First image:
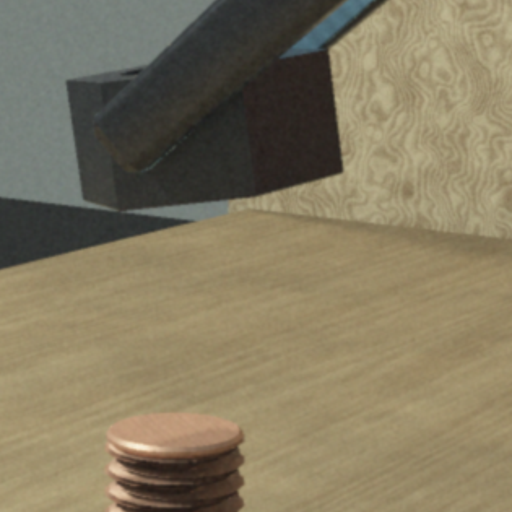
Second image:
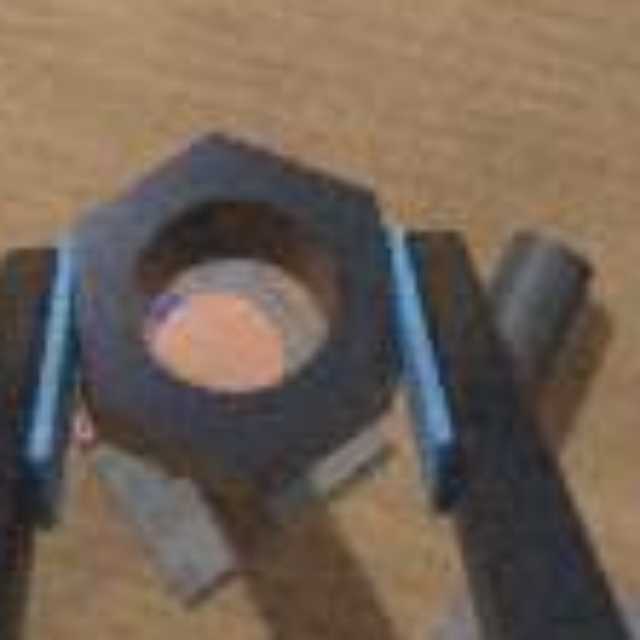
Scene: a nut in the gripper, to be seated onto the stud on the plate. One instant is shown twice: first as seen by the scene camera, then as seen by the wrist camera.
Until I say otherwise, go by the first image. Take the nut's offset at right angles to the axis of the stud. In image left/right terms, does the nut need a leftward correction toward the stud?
Yes
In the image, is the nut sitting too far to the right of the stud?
Yes
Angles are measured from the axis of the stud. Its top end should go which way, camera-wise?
Toward the camera.
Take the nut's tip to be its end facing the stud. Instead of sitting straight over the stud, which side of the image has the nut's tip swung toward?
Right
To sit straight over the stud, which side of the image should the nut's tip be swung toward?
Left
